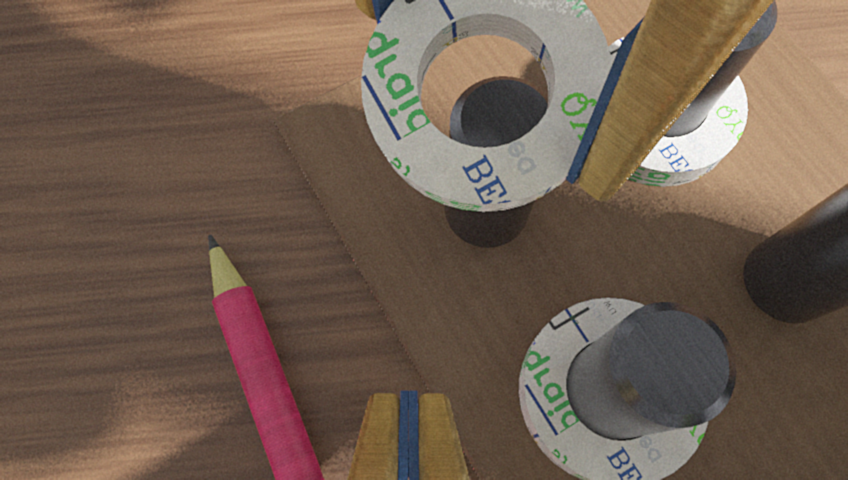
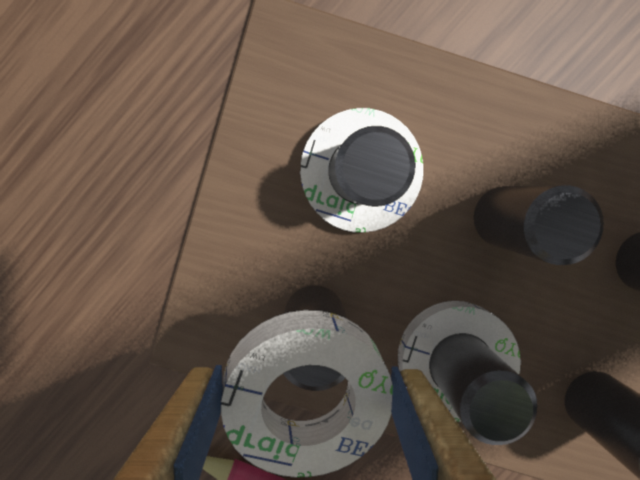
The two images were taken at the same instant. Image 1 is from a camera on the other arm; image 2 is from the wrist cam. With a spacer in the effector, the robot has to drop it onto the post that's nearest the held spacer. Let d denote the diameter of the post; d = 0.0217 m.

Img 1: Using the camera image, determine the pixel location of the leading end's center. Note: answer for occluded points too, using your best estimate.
[484, 96]
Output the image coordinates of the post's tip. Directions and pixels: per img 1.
[506, 119]
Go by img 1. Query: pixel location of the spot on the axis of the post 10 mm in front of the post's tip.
[512, 92]
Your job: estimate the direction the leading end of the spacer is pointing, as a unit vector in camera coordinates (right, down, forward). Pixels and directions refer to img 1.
[0.08, 0.09, 0.99]
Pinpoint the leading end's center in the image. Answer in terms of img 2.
[304, 383]
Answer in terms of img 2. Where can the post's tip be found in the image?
[316, 355]
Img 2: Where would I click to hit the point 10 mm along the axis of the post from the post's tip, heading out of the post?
[316, 367]
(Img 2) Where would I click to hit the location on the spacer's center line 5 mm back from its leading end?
[306, 395]
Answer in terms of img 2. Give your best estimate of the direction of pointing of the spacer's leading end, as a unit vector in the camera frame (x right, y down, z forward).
[-0.12, -0.32, 0.94]
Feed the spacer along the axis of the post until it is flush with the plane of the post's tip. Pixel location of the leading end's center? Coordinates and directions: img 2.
[304, 370]
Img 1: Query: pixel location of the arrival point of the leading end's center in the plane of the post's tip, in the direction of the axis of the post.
[480, 124]
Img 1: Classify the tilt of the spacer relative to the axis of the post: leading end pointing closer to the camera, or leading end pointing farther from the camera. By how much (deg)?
14 degrees farther
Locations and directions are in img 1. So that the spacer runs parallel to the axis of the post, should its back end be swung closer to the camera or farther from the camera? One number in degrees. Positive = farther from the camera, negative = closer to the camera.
14
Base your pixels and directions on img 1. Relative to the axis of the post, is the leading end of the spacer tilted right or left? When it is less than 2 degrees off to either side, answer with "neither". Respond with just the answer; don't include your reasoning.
neither
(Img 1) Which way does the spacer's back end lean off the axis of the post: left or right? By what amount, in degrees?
1 degree left
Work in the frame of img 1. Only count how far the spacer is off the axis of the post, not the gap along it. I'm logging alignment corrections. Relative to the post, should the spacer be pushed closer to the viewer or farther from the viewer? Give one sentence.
It should be pushed farther from the viewer.
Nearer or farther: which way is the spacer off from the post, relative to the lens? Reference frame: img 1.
Nearer
